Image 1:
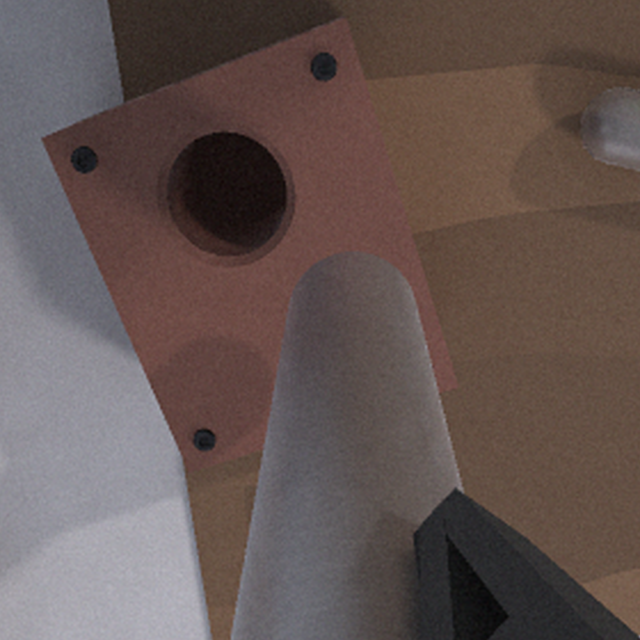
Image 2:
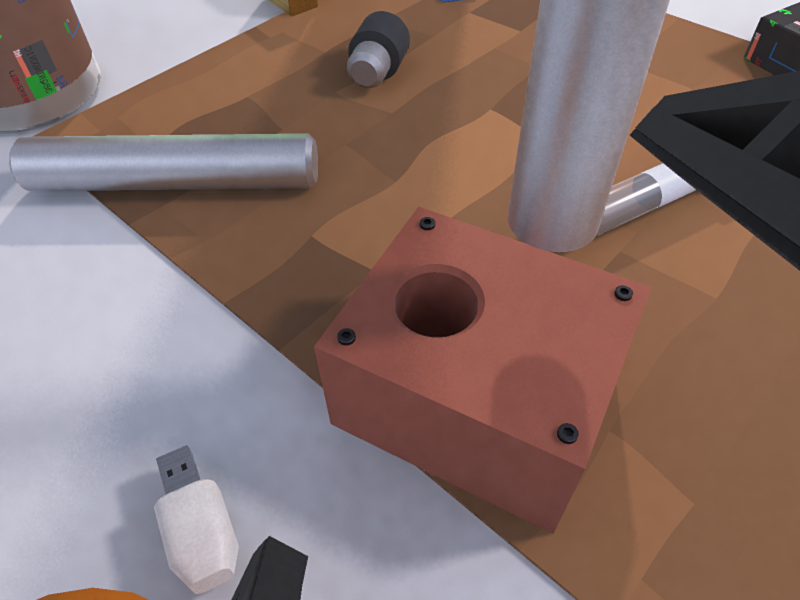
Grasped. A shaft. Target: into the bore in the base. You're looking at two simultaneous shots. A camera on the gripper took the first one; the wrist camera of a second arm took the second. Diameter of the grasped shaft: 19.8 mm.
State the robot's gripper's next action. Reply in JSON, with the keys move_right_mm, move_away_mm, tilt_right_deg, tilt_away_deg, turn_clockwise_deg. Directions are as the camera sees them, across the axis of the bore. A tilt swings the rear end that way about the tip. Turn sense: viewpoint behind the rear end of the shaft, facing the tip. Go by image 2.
{"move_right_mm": -23.8, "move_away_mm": -8.7, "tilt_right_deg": 0, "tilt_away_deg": 0, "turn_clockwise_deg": 0}
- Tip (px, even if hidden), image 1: (352, 312)
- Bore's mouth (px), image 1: (225, 197)
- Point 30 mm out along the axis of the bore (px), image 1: (204, 233)
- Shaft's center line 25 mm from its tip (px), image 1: (353, 364)
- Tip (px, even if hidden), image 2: (551, 225)
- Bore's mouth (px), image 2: (436, 299)
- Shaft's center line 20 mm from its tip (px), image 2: (568, 153)
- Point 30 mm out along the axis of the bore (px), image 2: (440, 208)
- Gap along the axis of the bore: 20.5 mm
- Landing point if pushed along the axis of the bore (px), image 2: (537, 285)
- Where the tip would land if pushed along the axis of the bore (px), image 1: (350, 280)
